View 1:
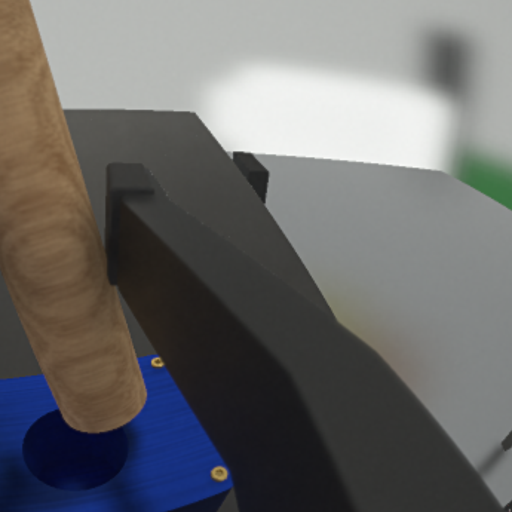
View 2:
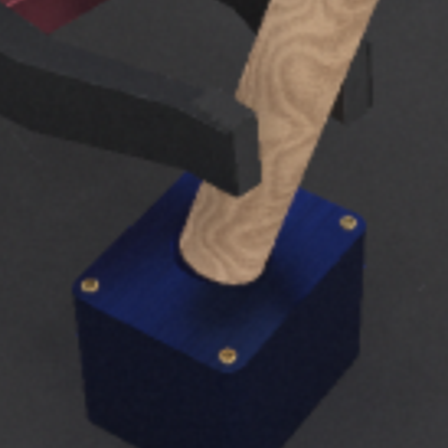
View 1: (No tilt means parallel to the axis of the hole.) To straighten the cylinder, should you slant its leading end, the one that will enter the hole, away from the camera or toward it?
away
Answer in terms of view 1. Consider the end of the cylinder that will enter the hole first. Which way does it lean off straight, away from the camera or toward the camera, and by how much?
Toward the camera, 10°
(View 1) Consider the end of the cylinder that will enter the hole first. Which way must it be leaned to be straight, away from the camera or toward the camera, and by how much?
Away from the camera, 10°
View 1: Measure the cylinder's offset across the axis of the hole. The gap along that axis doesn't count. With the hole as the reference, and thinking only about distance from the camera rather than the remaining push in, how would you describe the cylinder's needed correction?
Closer to the camera
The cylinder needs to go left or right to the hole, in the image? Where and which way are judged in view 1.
Left
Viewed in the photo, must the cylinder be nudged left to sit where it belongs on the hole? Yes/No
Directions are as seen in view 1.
Yes
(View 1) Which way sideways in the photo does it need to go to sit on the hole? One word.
left
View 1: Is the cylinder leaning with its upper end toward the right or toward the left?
Its upper end is leaning toward the left.
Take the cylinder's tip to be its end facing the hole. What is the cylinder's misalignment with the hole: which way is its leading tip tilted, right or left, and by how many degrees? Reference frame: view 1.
Right, 15 degrees
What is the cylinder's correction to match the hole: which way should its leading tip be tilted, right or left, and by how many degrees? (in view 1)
Left, 15 degrees
